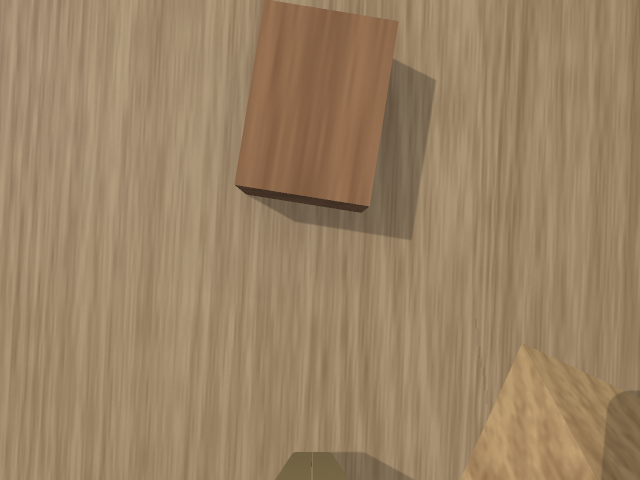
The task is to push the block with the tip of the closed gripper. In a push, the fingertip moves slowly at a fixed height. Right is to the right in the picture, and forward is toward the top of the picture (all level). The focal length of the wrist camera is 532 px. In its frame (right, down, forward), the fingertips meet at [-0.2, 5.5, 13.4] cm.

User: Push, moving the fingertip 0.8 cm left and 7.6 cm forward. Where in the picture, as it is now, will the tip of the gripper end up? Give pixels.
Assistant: [282, 158]

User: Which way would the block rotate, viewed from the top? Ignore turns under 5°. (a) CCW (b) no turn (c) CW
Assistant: c
